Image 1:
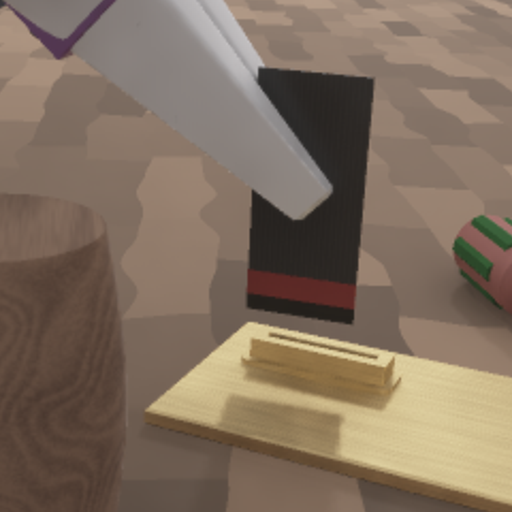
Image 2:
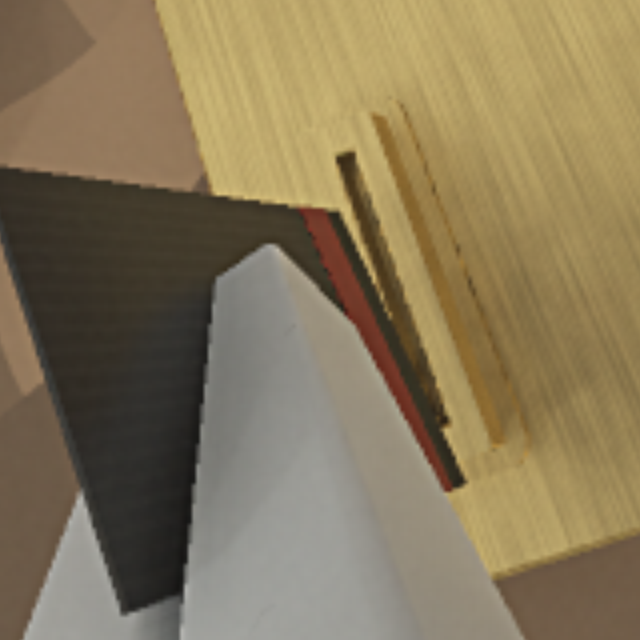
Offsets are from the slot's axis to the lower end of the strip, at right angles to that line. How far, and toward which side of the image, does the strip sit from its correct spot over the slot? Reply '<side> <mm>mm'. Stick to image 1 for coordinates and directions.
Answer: left 6.1mm

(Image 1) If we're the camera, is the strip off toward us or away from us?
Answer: away from us

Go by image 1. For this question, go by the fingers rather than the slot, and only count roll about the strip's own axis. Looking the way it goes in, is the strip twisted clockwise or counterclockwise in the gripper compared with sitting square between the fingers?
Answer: It's twisted clockwise in the gripper.

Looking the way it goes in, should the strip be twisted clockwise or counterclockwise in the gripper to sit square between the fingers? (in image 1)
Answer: It should be twisted counterclockwise in the gripper.

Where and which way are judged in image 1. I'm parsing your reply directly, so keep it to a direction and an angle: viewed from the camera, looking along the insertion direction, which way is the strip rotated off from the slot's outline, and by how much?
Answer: counterclockwise 7°
